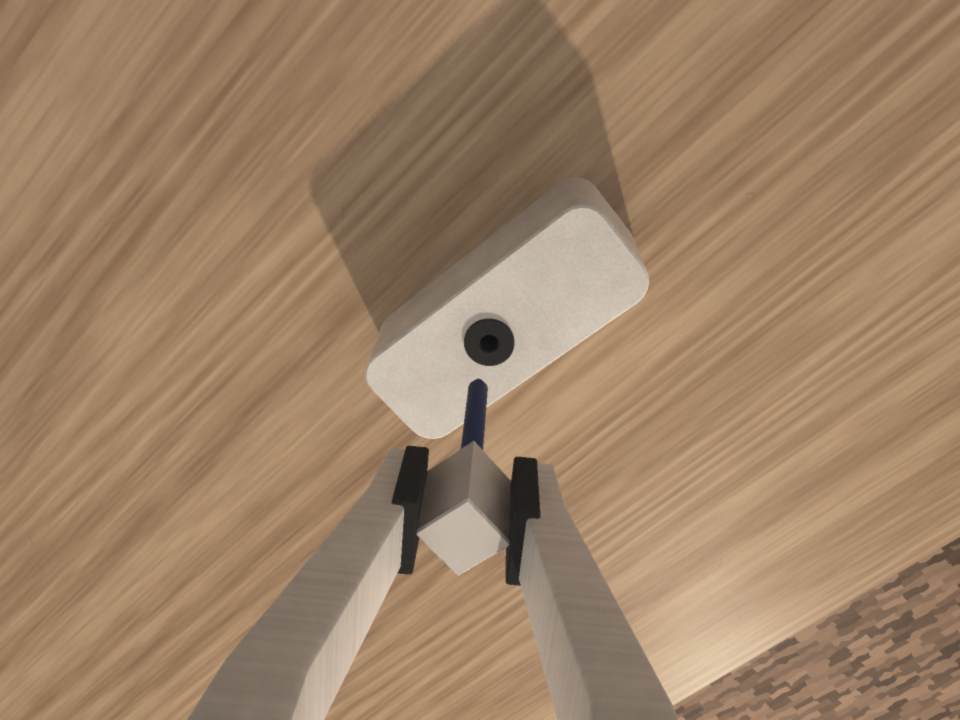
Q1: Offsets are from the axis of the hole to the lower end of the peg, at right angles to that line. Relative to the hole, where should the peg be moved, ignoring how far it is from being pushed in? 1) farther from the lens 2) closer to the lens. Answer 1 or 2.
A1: 1
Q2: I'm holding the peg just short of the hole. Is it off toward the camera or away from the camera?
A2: It's off toward the camera.
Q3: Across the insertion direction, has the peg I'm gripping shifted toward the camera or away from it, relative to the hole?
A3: It has shifted toward the camera.
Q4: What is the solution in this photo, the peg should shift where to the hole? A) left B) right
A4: B
